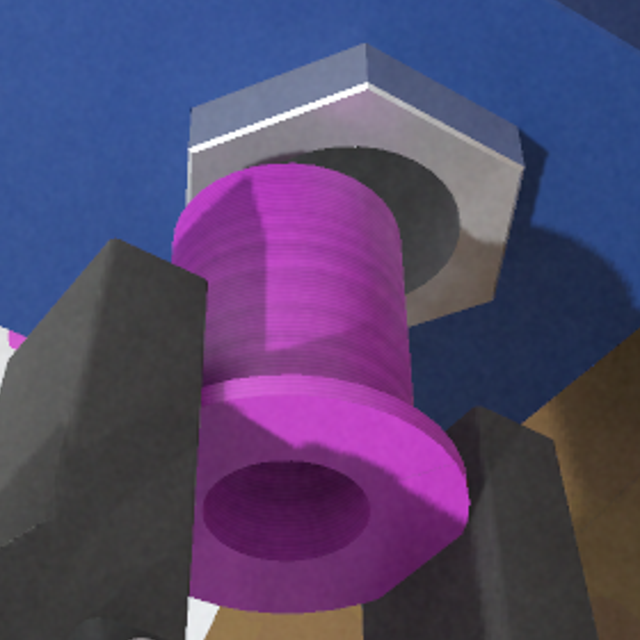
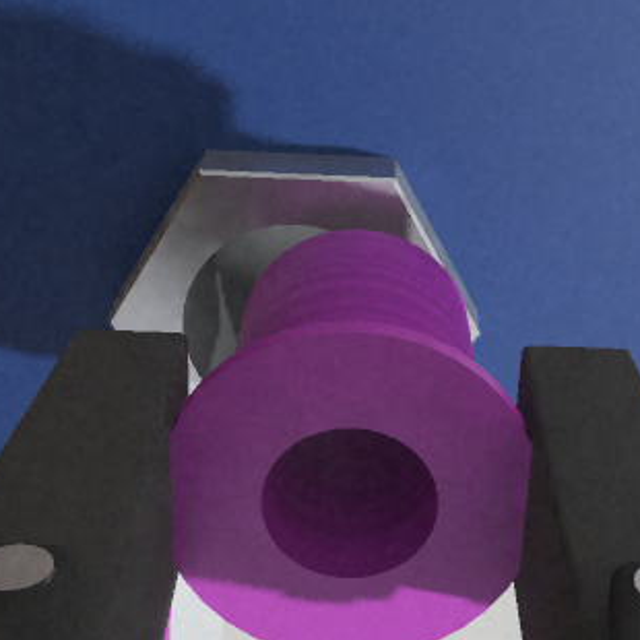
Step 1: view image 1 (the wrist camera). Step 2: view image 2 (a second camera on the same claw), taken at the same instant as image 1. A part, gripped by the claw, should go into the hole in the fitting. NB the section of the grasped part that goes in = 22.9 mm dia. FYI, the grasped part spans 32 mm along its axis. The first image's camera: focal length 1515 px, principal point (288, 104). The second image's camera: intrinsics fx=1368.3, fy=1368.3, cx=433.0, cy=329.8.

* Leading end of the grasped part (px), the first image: (286, 247)
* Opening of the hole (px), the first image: (348, 230)
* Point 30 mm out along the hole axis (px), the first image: (357, 467)
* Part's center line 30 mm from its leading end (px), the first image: (286, 496)
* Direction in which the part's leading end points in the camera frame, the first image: [0.00, -0.64, 0.77]
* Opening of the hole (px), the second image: (294, 328)
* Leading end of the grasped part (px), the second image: (356, 334)
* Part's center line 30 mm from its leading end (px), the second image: (350, 494)
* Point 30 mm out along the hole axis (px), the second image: (274, 480)
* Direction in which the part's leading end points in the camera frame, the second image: [-0.03, -0.43, 0.90]
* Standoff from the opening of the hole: 5 mm
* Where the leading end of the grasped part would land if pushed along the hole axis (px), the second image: (356, 315)
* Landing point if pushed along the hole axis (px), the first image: (287, 215)
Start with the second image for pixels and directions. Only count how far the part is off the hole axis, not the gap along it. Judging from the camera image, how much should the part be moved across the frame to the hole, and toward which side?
6 mm toward the left
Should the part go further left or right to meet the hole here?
left
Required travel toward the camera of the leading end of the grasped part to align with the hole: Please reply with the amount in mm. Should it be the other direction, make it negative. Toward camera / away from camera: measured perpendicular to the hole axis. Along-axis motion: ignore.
-2
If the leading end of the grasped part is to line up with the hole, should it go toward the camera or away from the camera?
Away
